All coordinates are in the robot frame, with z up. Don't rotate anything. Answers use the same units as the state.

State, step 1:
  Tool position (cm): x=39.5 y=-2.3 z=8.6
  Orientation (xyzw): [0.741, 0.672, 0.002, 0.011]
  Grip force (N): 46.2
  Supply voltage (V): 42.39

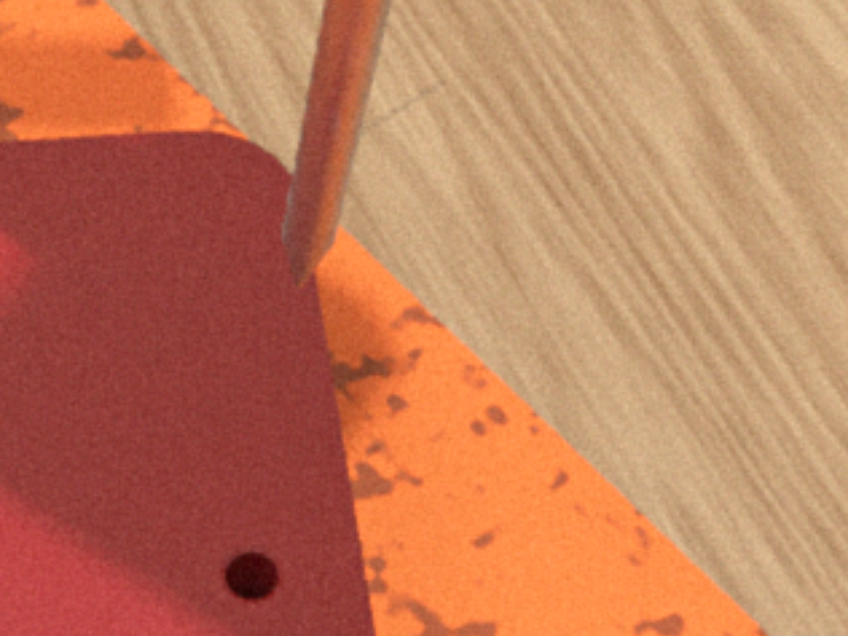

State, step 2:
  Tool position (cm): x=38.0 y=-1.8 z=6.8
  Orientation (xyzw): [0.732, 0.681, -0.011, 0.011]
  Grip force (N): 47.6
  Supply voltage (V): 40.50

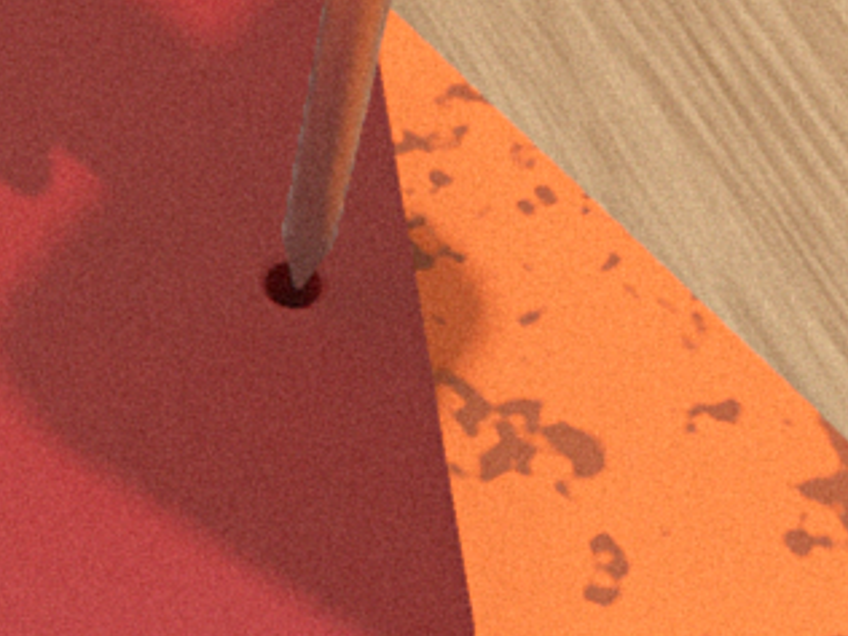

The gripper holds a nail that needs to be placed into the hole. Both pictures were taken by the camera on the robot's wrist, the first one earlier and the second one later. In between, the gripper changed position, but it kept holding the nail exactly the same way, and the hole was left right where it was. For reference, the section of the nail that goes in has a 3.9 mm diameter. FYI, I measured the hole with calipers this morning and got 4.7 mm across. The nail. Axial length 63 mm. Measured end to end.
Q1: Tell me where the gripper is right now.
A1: x=38.0 y=-1.8 z=6.8
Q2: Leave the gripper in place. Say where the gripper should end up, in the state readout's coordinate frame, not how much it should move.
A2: x=38.0 y=-1.8 z=6.8
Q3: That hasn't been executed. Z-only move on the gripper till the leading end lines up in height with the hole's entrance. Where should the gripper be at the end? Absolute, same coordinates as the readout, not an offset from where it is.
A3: x=38.0 y=-1.8 z=6.5
